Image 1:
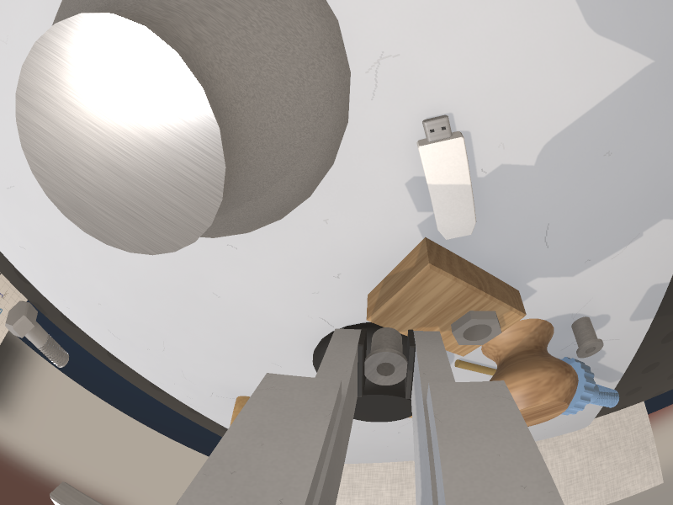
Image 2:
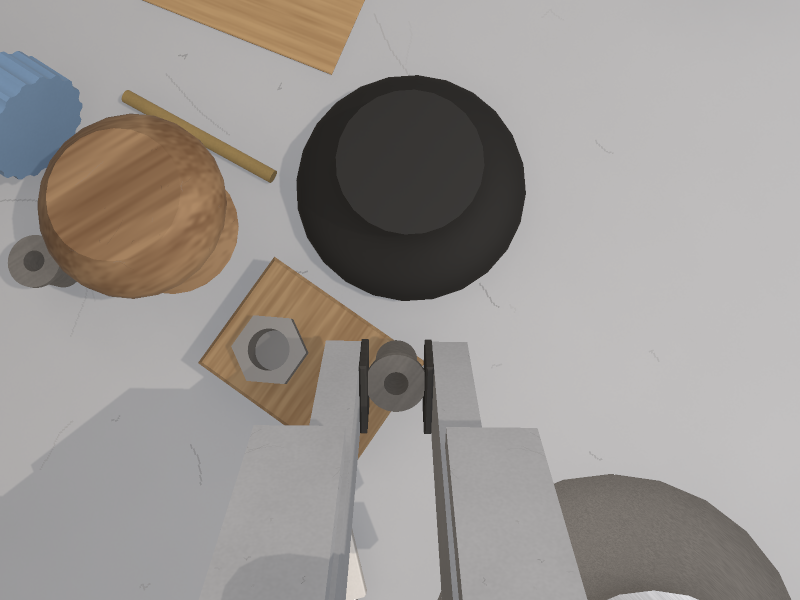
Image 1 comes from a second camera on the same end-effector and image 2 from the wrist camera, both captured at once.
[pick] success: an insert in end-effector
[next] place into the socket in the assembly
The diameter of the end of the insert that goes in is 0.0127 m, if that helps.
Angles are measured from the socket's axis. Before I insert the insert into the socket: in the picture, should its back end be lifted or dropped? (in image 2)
Lifted
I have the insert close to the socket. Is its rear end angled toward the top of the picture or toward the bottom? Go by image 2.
Bottom
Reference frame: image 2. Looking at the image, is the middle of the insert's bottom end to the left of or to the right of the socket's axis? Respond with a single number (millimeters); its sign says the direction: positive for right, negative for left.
40.5
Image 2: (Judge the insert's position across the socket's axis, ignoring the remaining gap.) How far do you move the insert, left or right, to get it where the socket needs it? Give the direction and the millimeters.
40.5 mm left
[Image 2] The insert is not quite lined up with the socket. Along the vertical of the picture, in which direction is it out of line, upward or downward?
Downward
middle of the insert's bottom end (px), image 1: x=387, y=339
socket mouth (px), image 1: x=477, y=332
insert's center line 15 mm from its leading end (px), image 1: x=386, y=362
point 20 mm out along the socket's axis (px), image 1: x=484, y=373
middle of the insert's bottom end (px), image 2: x=396, y=359
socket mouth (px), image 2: x=268, y=349
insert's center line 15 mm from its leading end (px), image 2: x=396, y=378
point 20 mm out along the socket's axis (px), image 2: x=253, y=347
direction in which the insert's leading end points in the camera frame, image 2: [0.00, -0.27, 0.96]
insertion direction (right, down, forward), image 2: [0.02, 0.10, 0.99]
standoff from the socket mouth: 4.4 mm
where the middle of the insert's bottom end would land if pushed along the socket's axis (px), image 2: x=396, y=359
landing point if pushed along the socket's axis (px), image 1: x=387, y=331
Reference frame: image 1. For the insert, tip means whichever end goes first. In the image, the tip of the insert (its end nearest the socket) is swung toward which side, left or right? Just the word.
left
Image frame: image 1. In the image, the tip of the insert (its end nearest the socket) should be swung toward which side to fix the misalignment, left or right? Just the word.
right
